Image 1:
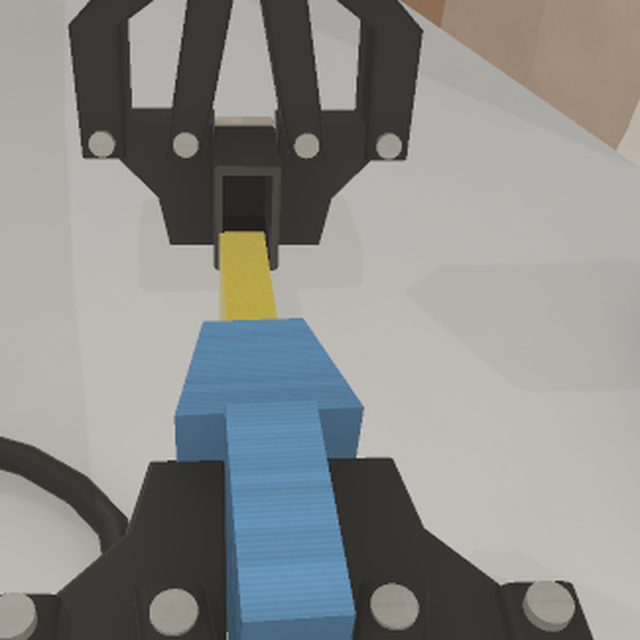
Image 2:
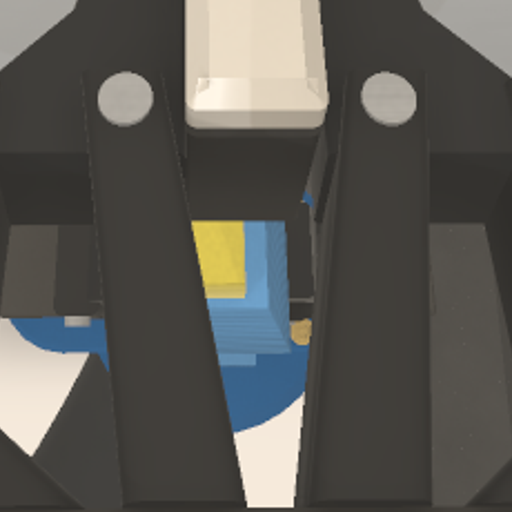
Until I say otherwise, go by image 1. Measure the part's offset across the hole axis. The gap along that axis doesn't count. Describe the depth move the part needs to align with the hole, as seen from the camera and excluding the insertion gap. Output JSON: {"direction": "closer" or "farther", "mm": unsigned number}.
{"direction": "farther", "mm": 2}
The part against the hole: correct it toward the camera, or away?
away
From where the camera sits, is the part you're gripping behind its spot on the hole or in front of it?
In front
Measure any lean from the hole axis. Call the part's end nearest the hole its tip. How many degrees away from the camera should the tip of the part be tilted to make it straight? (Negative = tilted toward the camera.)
11°
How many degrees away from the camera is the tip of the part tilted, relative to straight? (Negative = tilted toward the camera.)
-11°
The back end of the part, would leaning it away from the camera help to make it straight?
No
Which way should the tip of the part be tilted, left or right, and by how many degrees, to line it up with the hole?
Right, 2 degrees
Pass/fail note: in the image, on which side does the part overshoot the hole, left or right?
Left
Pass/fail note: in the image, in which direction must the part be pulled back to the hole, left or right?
Right
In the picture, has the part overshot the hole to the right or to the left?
It has overshot to the left.
